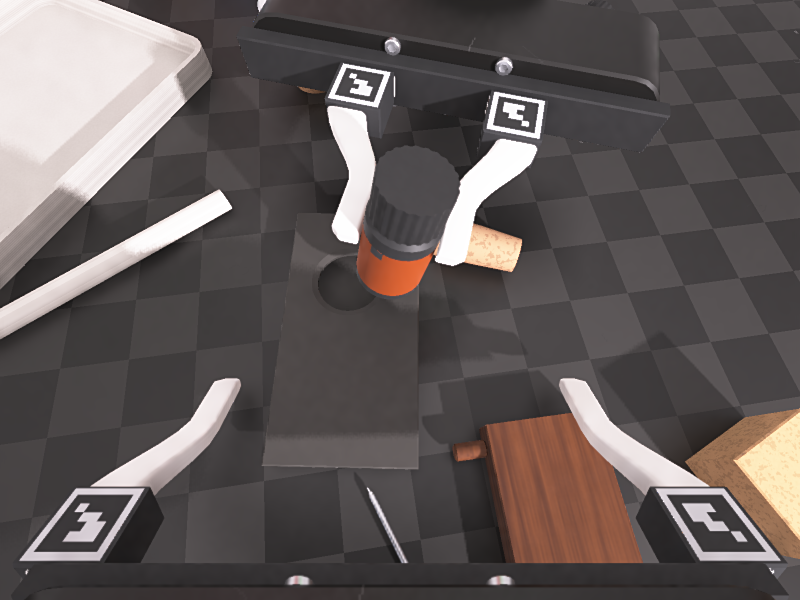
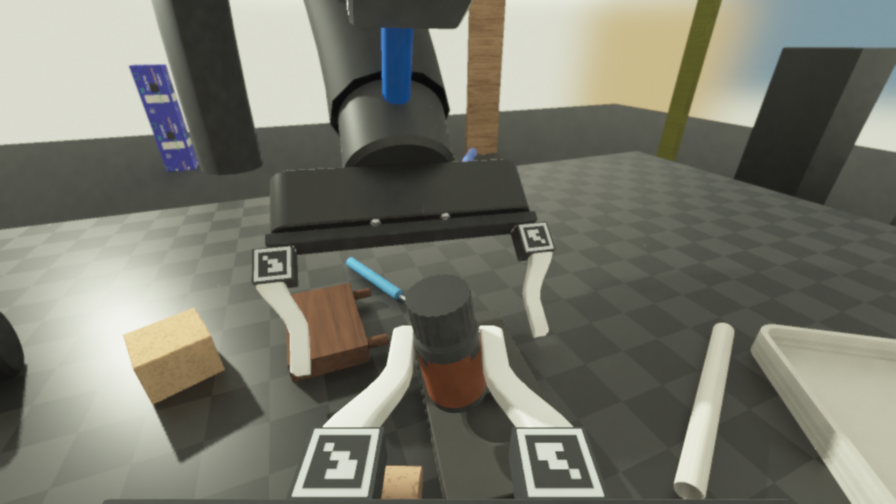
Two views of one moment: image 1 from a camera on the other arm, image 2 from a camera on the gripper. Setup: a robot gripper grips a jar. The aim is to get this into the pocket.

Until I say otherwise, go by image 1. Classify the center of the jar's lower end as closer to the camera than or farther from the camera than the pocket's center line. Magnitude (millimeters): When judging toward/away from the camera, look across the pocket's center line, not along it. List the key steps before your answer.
Image 1: leading end at [388, 272], pocket at [349, 280]
Image 2: leading end at [458, 390], pocket at [496, 414]
Let g be the gap along the axis, d the offset away from image 1's camera, and s the offset to the right in image 1
s ≈ 13.2 mm
In image 1 it looks -0.2 mm out along the axis: 0.45 g + 0.89 d - 0.09 s = -0.2
In image 2 it looks 5.7 mm out along the axis: 0.62 g - 0.66 d - 0.43 s = 5.7
Solving: g = 12.7 mm, d = -5.3 mm
Final answer: Closer, 5.3 mm
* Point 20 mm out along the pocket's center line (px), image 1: [342, 251]
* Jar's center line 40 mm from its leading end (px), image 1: [414, 191]
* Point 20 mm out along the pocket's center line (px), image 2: [499, 375]
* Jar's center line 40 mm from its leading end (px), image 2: [439, 304]
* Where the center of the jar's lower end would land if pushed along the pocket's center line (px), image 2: [457, 414]
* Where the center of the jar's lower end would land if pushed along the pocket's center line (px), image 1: [388, 289]

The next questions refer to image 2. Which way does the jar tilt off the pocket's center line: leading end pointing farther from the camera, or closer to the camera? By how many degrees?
Farther, 4°

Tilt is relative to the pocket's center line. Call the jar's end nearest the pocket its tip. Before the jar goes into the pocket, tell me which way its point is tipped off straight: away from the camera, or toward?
Away
